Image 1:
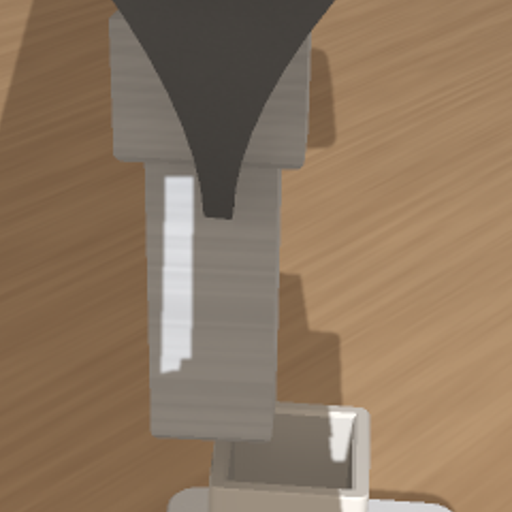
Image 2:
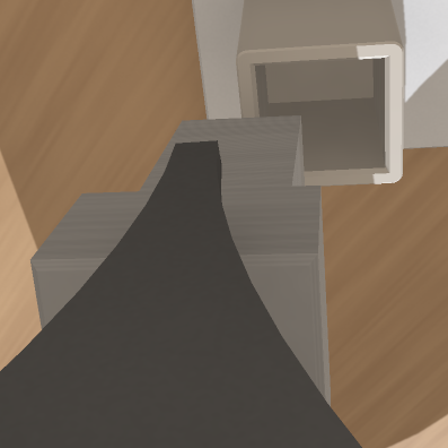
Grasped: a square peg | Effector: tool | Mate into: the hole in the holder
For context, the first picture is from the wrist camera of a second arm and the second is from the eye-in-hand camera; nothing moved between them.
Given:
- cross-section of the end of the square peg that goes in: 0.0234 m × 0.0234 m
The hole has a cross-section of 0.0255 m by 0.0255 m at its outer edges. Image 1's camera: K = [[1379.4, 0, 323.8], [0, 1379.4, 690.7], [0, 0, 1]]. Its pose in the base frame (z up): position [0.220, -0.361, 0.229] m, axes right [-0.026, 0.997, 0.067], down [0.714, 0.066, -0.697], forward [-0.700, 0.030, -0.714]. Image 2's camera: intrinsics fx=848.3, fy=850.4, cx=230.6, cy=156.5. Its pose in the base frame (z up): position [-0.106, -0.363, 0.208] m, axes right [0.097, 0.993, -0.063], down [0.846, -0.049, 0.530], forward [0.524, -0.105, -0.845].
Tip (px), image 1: (215, 420)
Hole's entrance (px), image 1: (292, 445)
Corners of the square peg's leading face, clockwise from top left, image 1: (168, 399), (271, 404), (266, 442), (156, 437)
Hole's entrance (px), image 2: (322, 120)
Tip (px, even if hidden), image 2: (245, 172)
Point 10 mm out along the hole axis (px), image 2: (323, 145)
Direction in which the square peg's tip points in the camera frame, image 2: [0.11, -0.31, 0.94]
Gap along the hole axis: 9.1 mm
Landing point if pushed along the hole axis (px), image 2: (247, 149)
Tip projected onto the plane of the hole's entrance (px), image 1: (215, 457)
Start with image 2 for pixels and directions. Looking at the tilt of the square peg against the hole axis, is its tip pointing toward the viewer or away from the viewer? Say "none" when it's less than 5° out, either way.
Away
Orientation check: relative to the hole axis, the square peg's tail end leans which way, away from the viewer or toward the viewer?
Toward
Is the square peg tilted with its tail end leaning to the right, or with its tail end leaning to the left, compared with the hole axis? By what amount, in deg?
Left, 3°
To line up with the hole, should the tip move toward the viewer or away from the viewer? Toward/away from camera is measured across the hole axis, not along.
Toward
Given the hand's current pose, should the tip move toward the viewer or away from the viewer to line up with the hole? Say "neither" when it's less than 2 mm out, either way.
Toward
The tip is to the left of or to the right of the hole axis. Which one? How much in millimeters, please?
Left, 15.2 mm
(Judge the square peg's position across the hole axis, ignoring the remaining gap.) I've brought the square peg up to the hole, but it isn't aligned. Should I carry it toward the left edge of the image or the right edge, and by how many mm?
The right edge, 15.2 mm
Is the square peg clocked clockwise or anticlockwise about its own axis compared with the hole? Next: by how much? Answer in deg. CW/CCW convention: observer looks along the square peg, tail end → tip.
0°
